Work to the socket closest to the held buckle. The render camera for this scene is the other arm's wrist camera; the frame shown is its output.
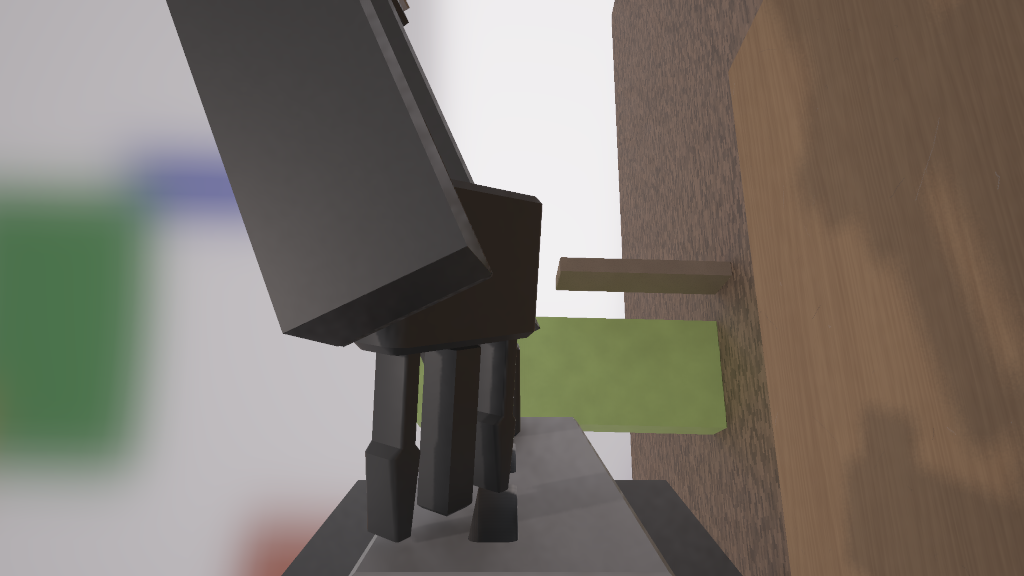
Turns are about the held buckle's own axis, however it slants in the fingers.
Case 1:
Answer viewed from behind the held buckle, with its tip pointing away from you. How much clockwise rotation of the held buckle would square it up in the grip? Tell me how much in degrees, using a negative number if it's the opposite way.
-23.5
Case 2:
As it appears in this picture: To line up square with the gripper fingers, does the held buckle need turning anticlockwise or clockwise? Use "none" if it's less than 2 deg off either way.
anticlockwise
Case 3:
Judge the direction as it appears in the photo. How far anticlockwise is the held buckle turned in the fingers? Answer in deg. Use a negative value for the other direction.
-23.5
